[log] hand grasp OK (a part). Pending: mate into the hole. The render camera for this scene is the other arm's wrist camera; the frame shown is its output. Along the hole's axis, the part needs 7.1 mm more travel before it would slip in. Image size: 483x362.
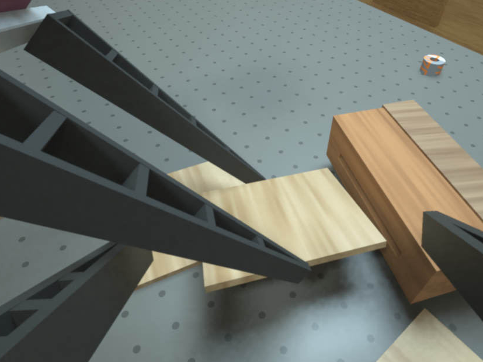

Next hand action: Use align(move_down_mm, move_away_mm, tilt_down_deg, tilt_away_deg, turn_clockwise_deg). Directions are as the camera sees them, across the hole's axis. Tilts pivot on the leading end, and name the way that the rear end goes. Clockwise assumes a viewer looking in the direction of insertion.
align(0.1, 0.2, 0, -1, 16)
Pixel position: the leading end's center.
(352, 200)
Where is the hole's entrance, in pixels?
(364, 198)
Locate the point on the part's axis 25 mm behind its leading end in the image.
(304, 211)
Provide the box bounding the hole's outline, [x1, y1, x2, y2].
[338, 152, 400, 257]
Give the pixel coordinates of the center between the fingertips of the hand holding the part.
(278, 220)
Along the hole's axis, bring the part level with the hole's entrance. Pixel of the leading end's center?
(365, 198)
